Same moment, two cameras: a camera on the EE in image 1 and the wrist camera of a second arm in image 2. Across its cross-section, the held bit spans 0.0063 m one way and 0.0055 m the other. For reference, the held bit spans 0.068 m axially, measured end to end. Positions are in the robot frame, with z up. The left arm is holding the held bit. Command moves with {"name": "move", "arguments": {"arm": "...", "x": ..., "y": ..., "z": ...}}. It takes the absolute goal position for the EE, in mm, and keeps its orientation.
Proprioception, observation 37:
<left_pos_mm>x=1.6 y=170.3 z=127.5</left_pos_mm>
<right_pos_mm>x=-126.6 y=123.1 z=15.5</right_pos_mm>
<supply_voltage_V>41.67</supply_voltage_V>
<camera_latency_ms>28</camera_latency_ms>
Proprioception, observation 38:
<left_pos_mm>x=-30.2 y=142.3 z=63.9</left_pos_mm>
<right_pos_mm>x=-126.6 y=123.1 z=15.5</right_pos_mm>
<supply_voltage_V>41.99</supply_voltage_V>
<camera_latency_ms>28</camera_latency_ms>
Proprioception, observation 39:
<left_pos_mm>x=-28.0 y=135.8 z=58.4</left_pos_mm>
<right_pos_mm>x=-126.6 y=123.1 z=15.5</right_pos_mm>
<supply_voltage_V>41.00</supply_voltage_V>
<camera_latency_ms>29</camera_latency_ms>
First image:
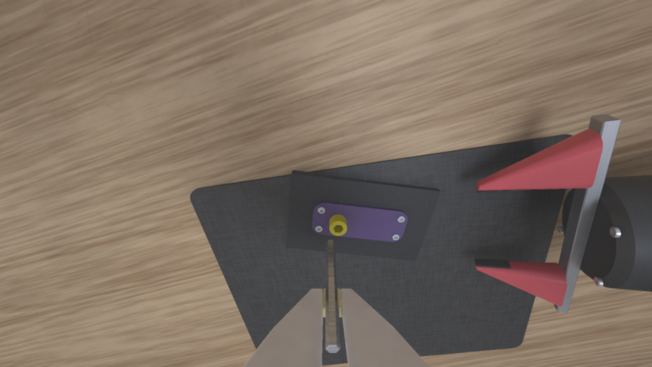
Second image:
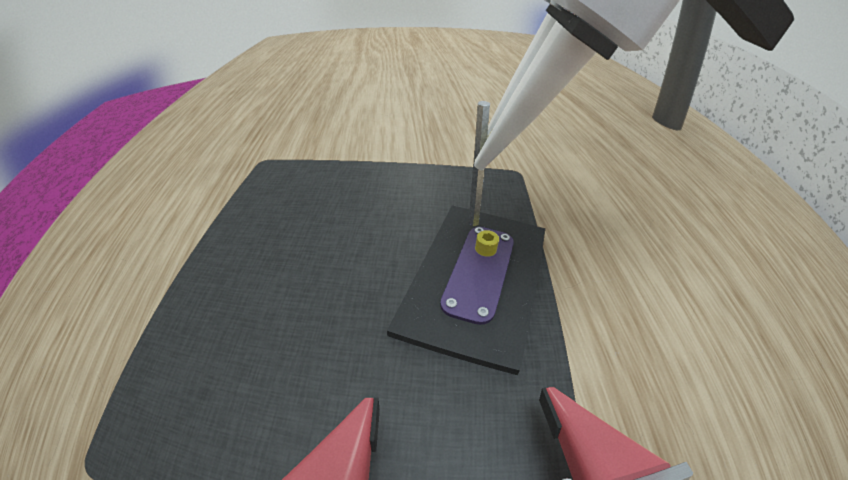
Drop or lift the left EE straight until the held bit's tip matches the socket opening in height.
{"name": "move", "arguments": {"arm": "left", "x": -28.0, "y": 135.8, "z": 55.0}}
